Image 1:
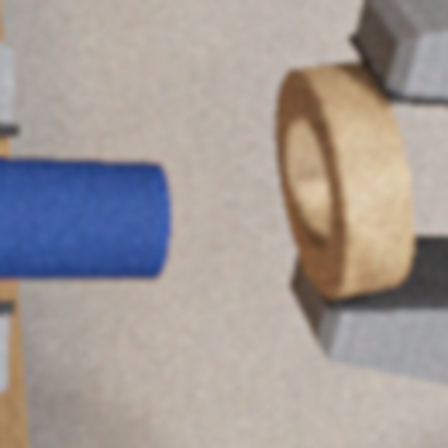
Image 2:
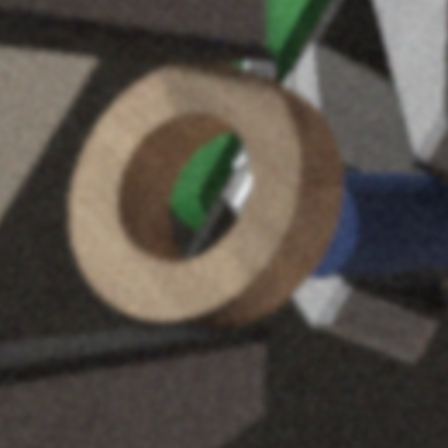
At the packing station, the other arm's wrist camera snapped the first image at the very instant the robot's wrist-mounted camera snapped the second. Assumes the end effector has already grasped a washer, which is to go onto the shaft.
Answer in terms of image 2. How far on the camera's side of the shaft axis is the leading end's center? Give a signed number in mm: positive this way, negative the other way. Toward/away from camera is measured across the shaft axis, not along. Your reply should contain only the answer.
+2.9
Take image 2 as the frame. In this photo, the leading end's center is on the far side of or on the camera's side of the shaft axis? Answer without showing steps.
Camera's side
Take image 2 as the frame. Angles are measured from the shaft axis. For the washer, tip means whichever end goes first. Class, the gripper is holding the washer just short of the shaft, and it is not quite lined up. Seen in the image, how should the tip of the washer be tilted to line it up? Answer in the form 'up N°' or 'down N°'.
up 12°
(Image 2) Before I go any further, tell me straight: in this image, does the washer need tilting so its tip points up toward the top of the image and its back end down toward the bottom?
Yes
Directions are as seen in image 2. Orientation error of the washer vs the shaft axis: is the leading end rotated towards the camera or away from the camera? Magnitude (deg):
Away, 2°
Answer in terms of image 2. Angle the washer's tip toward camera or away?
toward
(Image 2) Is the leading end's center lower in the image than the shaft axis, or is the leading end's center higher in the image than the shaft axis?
Higher
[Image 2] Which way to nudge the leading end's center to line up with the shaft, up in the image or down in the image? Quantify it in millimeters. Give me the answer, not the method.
Down, 2.3 mm
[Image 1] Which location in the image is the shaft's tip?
(155, 220)
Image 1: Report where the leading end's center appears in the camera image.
(307, 184)
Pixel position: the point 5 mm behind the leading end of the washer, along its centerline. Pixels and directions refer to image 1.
(359, 175)
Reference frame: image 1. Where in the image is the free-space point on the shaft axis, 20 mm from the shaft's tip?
(371, 223)
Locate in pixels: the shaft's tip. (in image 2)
(310, 225)
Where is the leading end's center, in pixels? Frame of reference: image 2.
(233, 202)
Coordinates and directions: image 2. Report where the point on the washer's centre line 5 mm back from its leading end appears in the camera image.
(192, 190)
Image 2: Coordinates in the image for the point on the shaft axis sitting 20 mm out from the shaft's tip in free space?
(152, 231)
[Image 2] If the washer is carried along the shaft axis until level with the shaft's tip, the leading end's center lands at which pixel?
(337, 200)
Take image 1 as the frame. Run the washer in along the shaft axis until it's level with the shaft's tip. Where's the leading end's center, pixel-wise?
(152, 179)
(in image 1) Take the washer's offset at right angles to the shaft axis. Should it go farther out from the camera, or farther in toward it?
Farther in toward the camera, 1.1 mm.
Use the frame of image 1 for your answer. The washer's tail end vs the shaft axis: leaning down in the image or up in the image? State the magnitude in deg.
Up, 11°
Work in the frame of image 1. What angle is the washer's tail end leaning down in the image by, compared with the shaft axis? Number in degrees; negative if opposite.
-11
